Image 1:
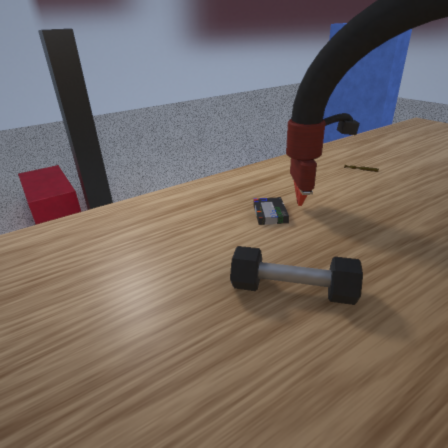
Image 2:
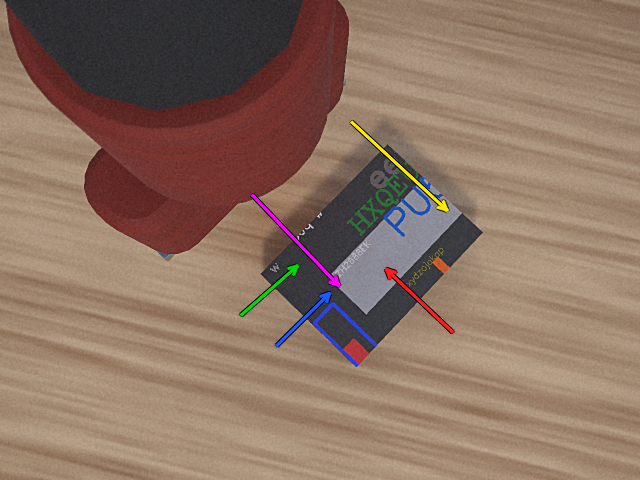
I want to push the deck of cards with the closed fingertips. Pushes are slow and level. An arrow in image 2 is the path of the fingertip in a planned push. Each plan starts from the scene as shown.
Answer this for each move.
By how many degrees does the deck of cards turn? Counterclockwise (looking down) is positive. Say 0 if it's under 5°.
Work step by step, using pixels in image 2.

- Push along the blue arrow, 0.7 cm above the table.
Center of mass: (370, 255)
Path: (277, 345) to (329, 293)
Looking along the push, its line passes 0.1 cm left of the center of mass.
That leaves almost no lever to turn it.
Answer: 0

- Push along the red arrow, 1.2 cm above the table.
Center of mass: (370, 255)
Path: (452, 331) to (386, 269)
The line of the push goes through the center of mass.
That leaves almost no lever to turn it.
Answer: 0
